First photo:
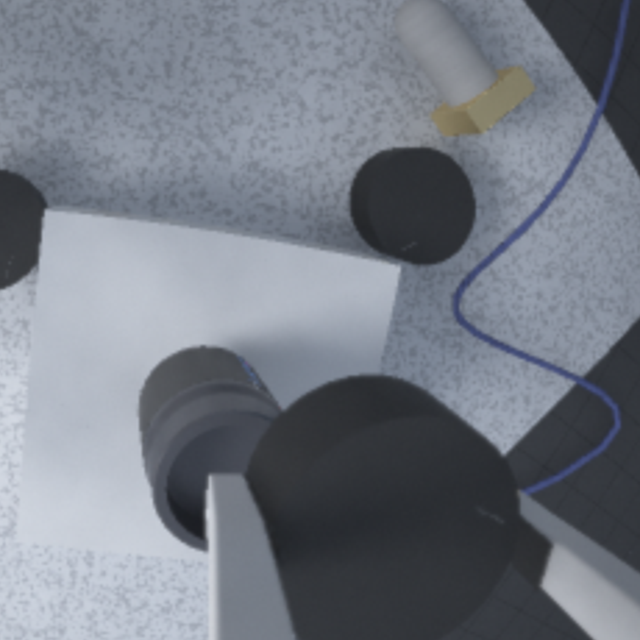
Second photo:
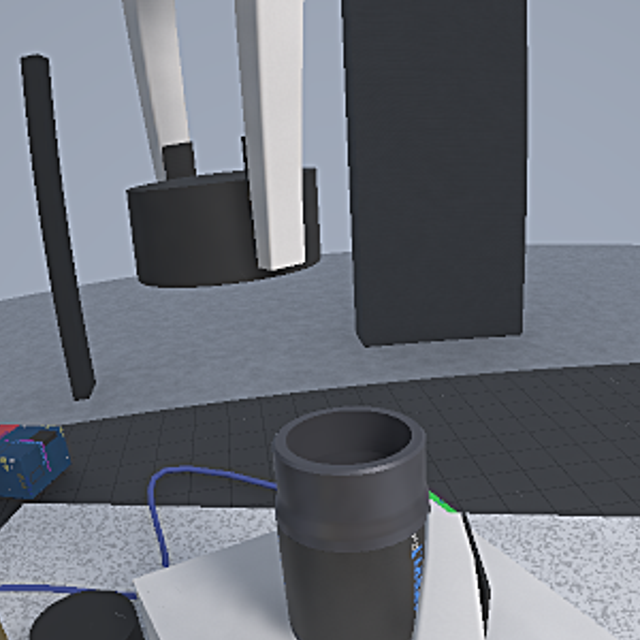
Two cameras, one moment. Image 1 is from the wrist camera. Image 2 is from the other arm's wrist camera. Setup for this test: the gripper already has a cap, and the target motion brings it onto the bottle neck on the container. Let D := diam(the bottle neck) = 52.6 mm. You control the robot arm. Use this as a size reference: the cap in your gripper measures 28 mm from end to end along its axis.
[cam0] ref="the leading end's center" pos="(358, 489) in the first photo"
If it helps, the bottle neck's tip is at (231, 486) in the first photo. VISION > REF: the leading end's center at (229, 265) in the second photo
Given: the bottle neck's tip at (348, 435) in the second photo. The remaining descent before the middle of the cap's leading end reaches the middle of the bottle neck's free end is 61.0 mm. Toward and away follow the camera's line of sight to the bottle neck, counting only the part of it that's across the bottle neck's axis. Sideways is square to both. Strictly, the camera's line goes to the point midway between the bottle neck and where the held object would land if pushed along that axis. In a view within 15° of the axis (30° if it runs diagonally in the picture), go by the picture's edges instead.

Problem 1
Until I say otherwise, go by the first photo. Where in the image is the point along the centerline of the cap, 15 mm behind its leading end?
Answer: (379, 519)

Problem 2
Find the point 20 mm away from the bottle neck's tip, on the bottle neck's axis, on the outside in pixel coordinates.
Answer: (241, 515)

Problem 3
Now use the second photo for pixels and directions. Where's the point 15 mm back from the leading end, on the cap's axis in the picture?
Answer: (224, 218)

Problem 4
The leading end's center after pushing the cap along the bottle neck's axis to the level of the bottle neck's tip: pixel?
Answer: (249, 441)

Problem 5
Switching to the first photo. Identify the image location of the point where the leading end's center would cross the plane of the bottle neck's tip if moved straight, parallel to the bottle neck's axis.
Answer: (297, 406)

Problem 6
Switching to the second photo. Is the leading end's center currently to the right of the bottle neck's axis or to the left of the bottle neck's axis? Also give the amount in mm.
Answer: 33.9 mm left

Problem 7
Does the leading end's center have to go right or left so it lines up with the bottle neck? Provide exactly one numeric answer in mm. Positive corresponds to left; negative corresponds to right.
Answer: -33.9

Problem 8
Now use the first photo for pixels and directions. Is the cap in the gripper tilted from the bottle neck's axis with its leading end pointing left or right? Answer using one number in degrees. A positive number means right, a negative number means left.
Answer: 0.0

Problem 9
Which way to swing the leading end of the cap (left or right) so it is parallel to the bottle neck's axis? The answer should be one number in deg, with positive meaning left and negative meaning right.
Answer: 0.0
